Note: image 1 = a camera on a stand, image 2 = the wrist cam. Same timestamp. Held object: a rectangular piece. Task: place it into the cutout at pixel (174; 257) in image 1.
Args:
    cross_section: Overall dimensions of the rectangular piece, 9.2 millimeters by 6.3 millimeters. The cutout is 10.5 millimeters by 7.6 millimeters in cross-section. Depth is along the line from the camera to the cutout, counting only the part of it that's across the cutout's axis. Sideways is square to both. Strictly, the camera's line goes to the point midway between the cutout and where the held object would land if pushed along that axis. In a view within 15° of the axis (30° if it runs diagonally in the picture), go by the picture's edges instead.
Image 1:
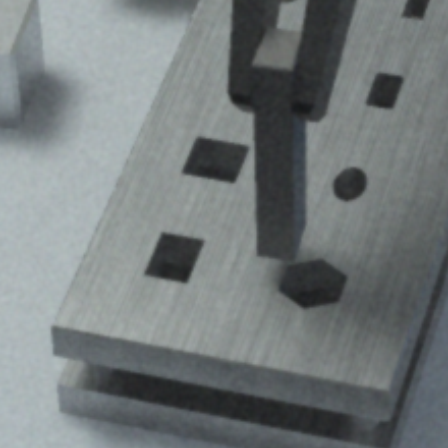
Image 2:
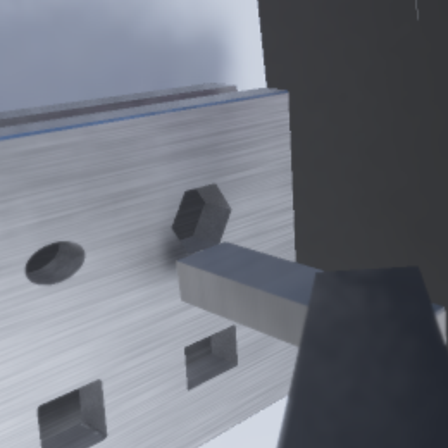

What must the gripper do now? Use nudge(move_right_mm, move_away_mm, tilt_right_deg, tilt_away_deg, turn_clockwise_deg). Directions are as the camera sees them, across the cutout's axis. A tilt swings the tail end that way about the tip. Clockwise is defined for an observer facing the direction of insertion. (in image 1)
nudge(-17.8, 1.4, 0, 0, 3)
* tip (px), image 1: (281, 241)
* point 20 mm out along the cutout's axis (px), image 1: (169, 169)
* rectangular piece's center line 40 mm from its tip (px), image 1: (279, 56)
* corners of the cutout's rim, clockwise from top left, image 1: (161, 231), (205, 240), (187, 283), (143, 275)
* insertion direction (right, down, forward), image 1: [0.02, 0.67, 0.74]
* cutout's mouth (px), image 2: (212, 356)
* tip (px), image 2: (202, 269)
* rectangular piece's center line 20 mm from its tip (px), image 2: (294, 301)
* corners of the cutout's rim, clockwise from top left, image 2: (184, 347), (235, 324), (238, 365), (187, 391)
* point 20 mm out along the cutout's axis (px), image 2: (298, 395)
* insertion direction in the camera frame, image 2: [-0.78, -0.11, 0.62]
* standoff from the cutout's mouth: 4 mm
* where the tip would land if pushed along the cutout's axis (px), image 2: (184, 263)
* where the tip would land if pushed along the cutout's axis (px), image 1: (282, 259)
